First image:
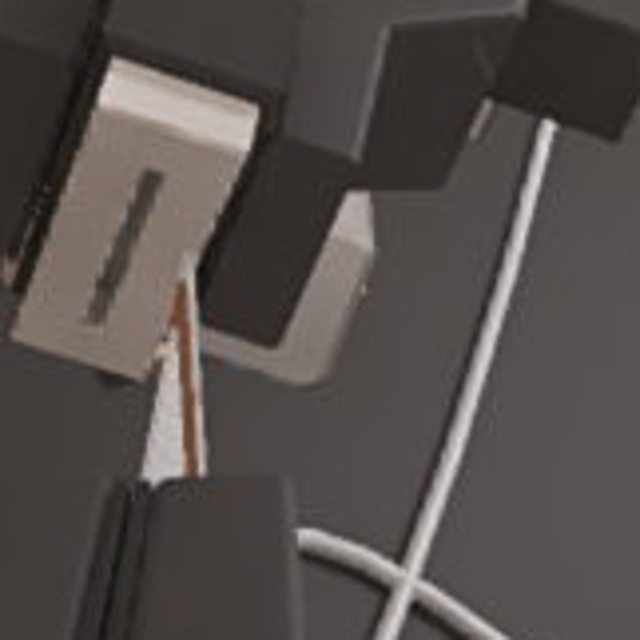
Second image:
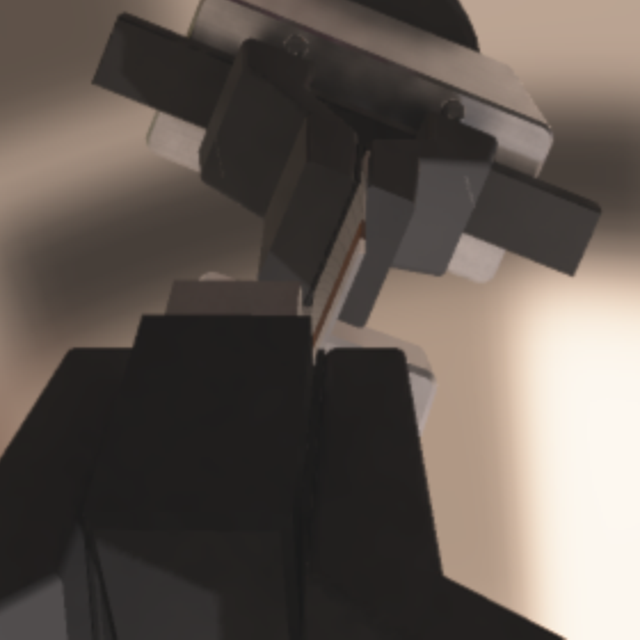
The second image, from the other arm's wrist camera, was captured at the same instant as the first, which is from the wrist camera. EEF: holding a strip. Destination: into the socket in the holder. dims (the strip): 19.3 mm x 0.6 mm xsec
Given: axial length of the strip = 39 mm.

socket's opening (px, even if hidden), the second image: [248, 388]
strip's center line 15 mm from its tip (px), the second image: [336, 273]
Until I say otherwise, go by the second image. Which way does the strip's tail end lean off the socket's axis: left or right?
right
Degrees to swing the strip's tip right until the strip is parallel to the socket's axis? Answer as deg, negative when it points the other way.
2.2
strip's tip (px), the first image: [195, 372]
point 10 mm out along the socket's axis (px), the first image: [89, 360]
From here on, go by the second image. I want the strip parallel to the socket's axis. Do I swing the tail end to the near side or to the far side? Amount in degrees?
21.9° to the near side
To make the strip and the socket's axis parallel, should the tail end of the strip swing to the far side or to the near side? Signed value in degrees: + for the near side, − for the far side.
21.9
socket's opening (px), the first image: [121, 253]
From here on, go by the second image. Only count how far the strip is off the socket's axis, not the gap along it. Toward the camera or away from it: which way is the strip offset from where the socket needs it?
Away
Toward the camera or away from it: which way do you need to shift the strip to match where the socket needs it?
Toward
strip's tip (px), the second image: [329, 329]
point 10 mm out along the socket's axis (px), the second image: [261, 310]
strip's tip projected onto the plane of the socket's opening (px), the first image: [224, 249]
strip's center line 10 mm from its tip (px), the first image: [181, 459]
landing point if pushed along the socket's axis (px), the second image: [323, 418]
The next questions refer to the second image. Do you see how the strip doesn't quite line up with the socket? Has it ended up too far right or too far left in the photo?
It's ended up too far right.
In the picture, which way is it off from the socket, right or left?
right
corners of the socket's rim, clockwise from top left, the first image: [144, 170], [164, 176], [99, 330], [81, 324]
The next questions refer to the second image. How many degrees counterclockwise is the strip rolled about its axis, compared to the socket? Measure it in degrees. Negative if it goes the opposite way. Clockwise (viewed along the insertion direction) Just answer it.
22.3
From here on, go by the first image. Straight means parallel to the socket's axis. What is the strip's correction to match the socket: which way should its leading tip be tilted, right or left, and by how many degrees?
Right, 1.6 degrees
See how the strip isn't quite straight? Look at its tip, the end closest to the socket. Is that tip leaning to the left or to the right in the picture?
Left
